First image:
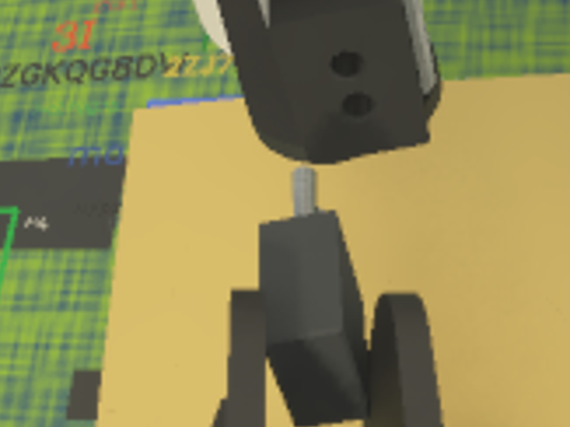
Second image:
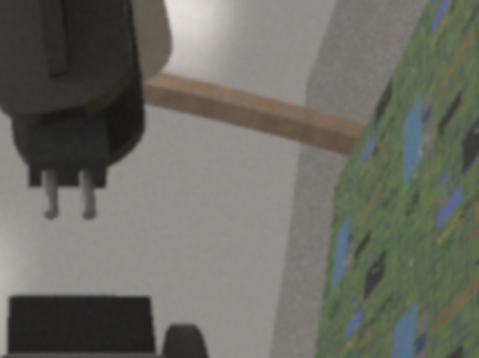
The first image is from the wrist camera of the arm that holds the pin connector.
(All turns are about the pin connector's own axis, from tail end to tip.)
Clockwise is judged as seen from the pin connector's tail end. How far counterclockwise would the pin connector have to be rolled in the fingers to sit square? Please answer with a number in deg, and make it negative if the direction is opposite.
-17
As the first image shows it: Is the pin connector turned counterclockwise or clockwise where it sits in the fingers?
counterclockwise
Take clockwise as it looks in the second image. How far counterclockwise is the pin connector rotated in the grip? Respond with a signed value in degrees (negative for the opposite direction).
-17
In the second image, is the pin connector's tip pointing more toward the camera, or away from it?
toward
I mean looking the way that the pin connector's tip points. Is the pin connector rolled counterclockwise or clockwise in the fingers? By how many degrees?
counterclockwise, 17°
